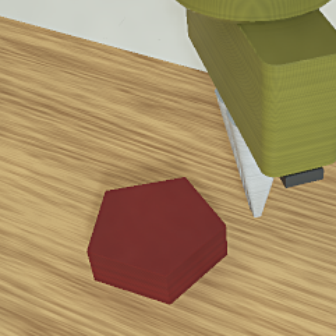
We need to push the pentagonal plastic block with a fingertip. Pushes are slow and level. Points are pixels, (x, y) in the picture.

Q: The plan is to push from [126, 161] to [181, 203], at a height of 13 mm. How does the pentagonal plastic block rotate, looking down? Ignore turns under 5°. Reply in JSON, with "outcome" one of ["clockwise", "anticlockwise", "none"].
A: {"outcome": "clockwise"}
